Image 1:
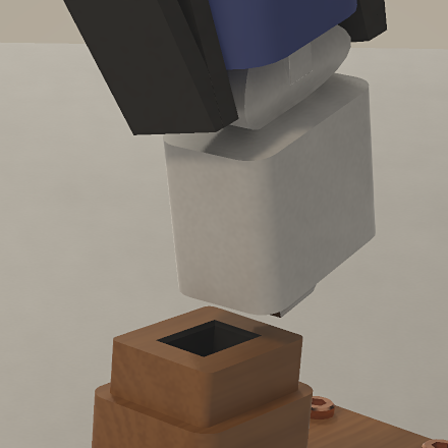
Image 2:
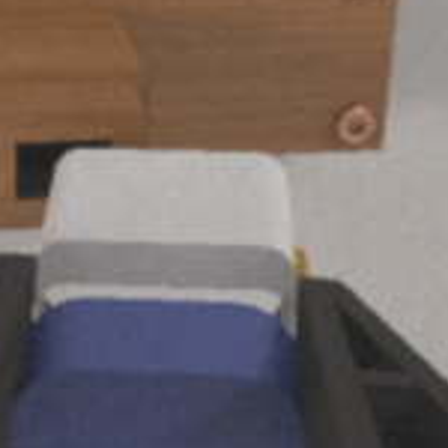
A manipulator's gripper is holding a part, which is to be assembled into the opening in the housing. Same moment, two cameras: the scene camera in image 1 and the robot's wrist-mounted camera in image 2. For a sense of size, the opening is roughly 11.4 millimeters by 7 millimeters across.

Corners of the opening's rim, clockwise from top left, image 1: (161, 340), (215, 321), (255, 335), (203, 354)
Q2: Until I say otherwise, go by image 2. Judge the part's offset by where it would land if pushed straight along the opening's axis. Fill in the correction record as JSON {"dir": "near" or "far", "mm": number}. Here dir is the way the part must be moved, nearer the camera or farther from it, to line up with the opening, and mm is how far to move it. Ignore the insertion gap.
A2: {"dir": "near", "mm": 6.4}
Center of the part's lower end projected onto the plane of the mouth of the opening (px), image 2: (167, 176)
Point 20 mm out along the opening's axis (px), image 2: (88, 251)
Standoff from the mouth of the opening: 2.7 mm
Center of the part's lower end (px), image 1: (282, 300)
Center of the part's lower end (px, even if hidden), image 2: (171, 186)
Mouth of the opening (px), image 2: (63, 169)
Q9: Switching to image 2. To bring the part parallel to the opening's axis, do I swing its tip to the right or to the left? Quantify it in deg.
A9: 13° left
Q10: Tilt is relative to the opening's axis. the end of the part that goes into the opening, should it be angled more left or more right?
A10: left
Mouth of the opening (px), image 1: (209, 337)
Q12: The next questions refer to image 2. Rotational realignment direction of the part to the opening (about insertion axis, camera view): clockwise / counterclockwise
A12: clockwise
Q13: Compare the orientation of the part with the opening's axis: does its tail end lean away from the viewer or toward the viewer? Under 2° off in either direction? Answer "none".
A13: Toward
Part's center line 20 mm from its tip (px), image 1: (272, 169)
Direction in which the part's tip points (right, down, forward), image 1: [0.08, 0.87, 0.49]
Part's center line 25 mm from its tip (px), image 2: (165, 292)
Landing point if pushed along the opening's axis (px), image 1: (280, 318)
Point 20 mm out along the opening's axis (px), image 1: (220, 193)
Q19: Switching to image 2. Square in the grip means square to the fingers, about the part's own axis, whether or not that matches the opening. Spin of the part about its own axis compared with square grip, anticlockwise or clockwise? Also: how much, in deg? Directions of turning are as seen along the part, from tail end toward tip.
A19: 3° anticlockwise
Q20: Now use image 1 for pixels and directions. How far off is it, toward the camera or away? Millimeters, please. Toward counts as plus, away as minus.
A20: -10.2 mm
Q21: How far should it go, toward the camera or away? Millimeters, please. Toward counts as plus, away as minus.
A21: +10.2 mm
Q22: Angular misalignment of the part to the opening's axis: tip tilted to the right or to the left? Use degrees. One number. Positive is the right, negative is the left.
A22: 8
